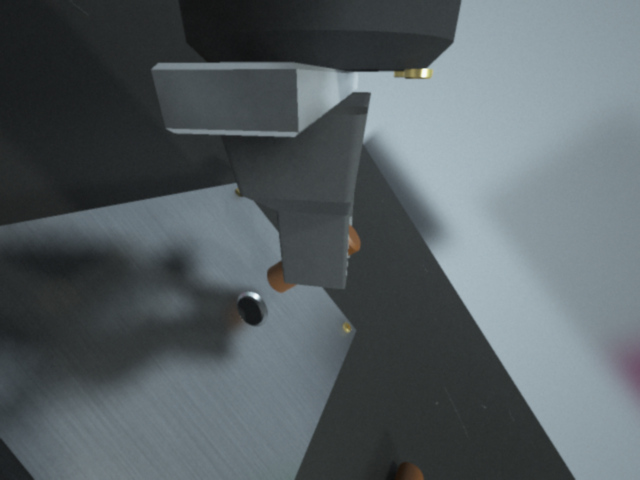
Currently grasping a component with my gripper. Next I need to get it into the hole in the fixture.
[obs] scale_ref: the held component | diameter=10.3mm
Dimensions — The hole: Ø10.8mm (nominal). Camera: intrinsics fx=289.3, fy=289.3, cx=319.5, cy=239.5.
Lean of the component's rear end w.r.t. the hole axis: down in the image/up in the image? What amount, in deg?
Down, 6°

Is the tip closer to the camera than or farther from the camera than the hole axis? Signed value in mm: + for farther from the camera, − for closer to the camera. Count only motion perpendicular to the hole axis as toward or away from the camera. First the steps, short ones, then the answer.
Tip at (275, 280), hole at (252, 308)
Gap along the axis ≈ 6.9 mm
Pushed straight in, it lands at (263, 289)
Its miss has a component of 19.6 px farther from the camera
Scale that way ≈ 2.0 px/mm
Offset = 19.6 / 2.0 = 9.8 mm
So: 9.8

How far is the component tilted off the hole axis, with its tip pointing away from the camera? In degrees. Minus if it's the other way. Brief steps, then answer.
Tip at (275, 280)
30 mm back along its center line: (342, 240)
If it were straight, that would be at (335, 234)
The difference has a component of 1.9 px farther from the camera
At about 1.26 px/mm, that's 1.9 / 1.26 = 1.5 mm
Its rear end leans asin(1.5 / 30) = 3° that way, so its tip points closer to the camera
So: -3
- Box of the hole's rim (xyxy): [239, 294, 265, 323]
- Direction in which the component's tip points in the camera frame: [-0.78, 0.48, 0.41]
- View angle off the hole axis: 45°
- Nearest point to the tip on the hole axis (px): (265, 299)
